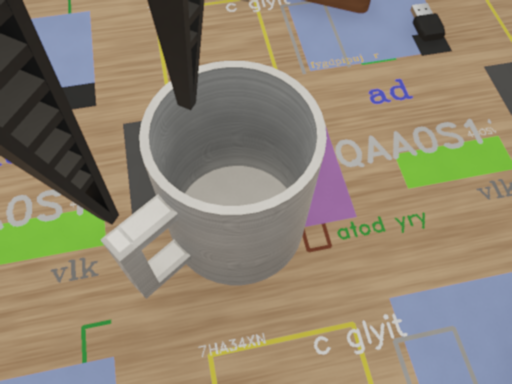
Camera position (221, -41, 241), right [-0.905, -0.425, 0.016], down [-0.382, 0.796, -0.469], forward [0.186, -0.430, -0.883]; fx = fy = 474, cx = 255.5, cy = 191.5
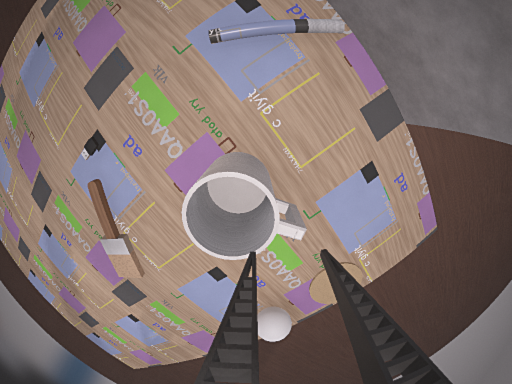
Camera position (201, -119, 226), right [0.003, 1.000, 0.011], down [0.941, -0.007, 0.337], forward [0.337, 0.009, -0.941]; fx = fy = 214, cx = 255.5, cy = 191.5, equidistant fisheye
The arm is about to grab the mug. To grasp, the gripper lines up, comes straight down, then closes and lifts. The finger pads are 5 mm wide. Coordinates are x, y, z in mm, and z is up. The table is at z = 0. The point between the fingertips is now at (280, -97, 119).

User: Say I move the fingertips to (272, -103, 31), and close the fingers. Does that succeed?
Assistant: Yes

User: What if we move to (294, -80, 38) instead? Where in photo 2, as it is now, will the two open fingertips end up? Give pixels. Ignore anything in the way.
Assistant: (273, 216) and (313, 215)

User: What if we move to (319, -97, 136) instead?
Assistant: (256, 314) and (317, 311)

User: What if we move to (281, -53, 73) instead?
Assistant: (308, 220) and (353, 218)

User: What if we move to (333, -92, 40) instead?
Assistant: (260, 250) and (298, 249)
